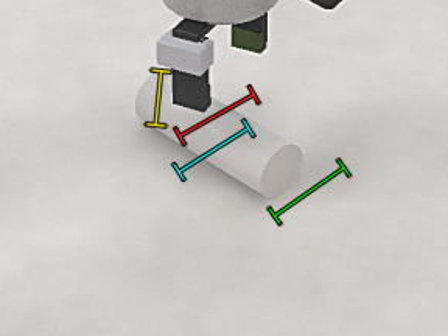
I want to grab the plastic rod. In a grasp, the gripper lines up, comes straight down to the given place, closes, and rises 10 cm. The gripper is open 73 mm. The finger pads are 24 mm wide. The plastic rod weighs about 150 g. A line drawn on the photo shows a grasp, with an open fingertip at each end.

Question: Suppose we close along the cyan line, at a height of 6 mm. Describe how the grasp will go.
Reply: It's held firmly, and lifts cleanly.
